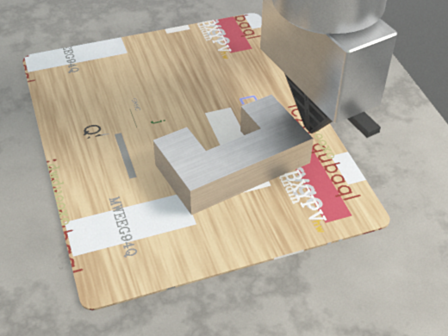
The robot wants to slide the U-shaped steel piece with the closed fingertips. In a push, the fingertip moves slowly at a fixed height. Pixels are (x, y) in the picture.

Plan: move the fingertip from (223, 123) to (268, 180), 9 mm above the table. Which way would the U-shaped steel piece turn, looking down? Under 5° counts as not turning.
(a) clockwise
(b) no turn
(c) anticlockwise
a
